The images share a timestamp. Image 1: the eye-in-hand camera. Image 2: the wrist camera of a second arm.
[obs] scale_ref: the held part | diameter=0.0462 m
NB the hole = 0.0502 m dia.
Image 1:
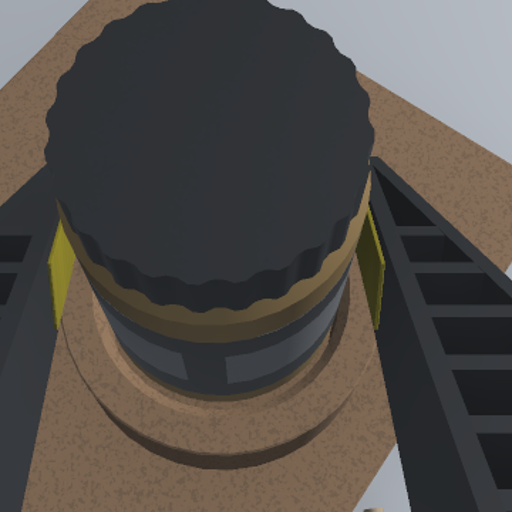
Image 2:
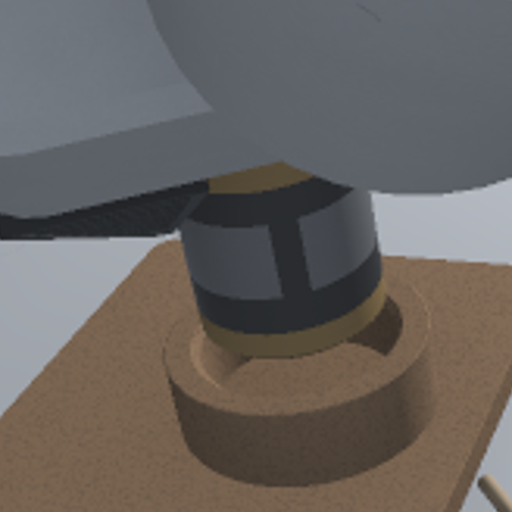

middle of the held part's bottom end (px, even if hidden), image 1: (221, 286)
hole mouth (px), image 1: (221, 285)
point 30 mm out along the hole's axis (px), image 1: (219, 233)
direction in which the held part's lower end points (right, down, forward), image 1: [0.03, 0.46, 0.89]
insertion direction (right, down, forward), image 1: [0.02, 0.46, 0.89]
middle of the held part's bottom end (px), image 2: (294, 309)
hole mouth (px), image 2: (295, 332)
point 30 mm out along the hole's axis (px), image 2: (276, 229)
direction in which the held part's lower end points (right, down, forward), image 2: [0.15, 0.87, 0.46]
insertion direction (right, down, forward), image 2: [0.13, 0.88, 0.46]
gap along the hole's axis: 9 mm
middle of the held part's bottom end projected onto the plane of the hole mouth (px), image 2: (299, 338)
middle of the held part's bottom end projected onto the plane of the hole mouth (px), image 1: (222, 298)

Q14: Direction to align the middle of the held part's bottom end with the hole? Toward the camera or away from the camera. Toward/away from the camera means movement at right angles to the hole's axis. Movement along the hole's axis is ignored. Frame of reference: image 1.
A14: away

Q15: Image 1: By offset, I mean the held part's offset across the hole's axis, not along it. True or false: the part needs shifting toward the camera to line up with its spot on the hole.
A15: False

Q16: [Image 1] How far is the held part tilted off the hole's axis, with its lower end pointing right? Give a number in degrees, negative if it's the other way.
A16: 1
